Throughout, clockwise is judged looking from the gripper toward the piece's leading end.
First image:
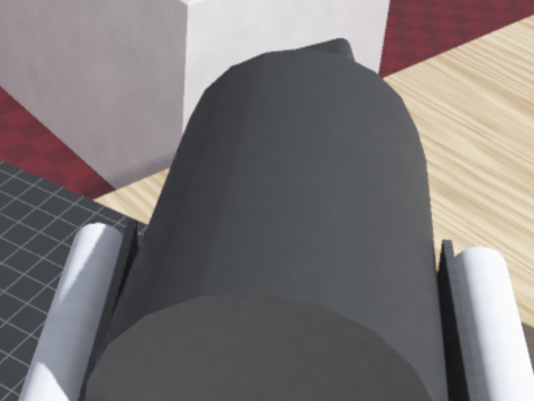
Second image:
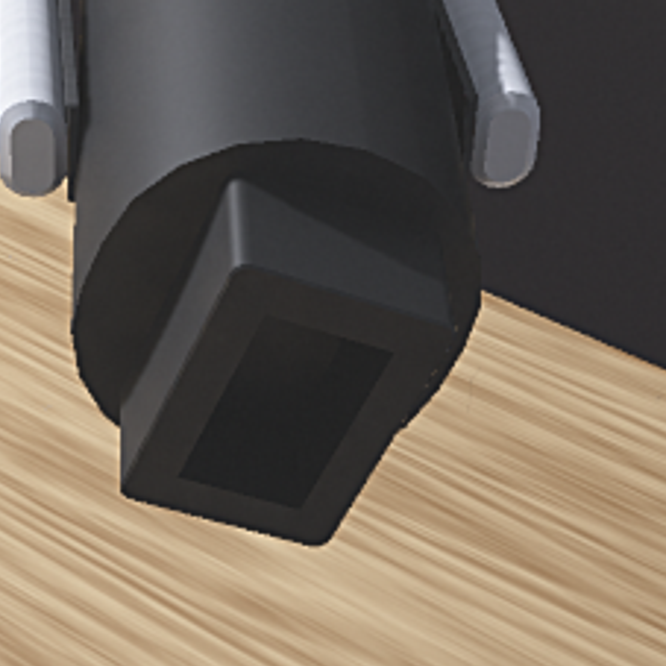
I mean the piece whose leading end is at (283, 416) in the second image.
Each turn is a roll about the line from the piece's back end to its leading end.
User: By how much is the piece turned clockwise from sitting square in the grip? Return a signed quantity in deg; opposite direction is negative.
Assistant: -20

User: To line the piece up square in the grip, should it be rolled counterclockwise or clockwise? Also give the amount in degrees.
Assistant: 20 degrees clockwise
